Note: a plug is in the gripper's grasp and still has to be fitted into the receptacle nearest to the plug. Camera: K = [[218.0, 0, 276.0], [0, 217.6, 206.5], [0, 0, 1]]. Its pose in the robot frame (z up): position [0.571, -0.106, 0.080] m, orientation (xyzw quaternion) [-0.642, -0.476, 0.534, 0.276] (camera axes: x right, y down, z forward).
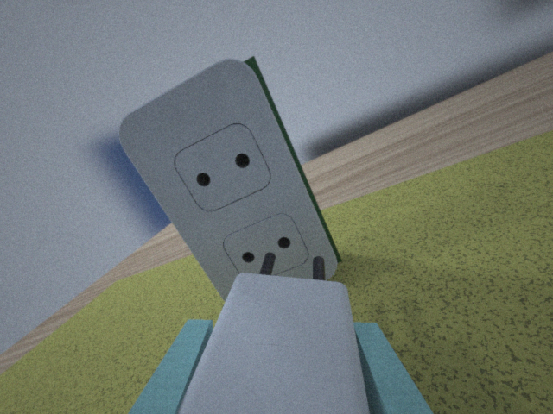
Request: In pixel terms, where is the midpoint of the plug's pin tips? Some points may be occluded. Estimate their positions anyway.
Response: [294, 257]
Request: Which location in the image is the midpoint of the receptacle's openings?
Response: [266, 250]
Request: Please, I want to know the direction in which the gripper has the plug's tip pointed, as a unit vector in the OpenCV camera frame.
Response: [0.15, -0.44, 0.89]
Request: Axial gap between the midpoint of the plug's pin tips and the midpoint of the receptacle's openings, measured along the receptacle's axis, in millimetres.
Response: 16.1 mm
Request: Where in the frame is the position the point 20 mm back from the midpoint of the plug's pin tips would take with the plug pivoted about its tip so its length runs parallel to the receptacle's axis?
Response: [297, 292]
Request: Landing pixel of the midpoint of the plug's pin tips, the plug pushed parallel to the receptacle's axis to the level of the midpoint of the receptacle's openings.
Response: [292, 239]
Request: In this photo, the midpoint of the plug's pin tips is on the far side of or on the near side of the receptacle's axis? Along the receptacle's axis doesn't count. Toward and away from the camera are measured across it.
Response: Near side
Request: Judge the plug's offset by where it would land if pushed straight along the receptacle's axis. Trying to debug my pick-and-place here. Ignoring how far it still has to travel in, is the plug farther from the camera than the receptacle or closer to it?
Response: Closer
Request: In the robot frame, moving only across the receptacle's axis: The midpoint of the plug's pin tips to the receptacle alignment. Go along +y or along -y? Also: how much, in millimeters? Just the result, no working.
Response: 13.7 mm -y
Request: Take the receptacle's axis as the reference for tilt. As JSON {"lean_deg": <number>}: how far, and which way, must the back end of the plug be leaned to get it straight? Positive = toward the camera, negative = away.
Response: {"lean_deg": 8}
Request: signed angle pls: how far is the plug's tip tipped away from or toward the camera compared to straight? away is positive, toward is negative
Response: -8°
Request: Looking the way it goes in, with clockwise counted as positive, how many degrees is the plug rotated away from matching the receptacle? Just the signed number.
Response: +25
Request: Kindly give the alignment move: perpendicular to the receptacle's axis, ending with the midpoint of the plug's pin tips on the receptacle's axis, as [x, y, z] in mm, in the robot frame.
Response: [0.0, -13.7, -0.1]
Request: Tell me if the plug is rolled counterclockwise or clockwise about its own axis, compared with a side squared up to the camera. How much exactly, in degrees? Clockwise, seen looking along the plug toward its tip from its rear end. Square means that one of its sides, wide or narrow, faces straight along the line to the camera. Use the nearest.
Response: 4 deg counterclockwise
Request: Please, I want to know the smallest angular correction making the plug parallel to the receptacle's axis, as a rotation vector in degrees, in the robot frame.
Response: [0, -4, 10]
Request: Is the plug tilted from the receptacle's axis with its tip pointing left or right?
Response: Right
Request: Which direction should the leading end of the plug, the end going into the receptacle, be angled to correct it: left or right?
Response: left
